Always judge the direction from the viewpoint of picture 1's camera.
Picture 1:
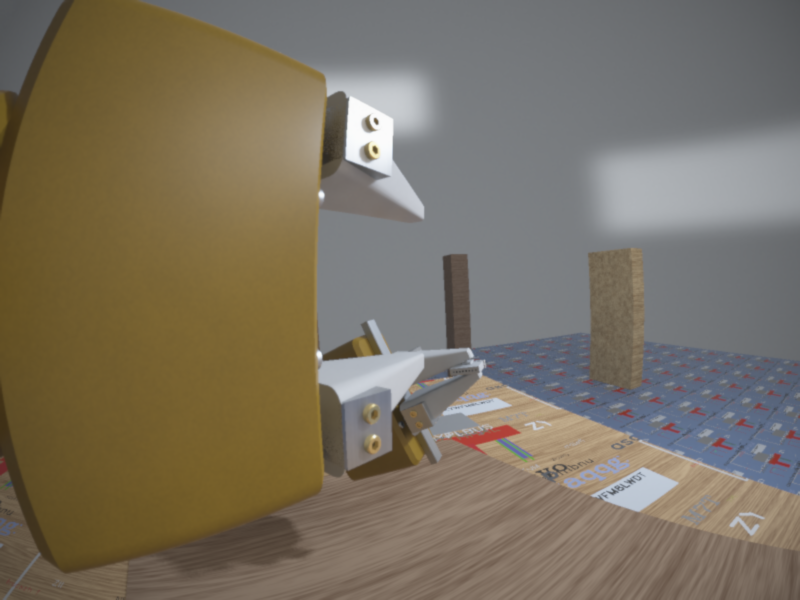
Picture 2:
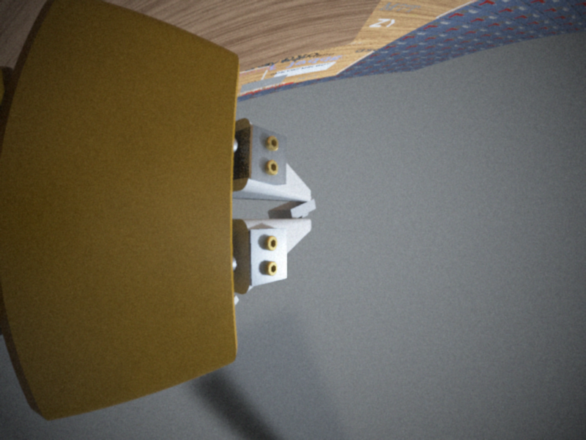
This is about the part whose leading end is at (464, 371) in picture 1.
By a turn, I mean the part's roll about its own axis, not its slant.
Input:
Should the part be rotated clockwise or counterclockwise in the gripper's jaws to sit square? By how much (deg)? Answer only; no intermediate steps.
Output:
17° counterclockwise
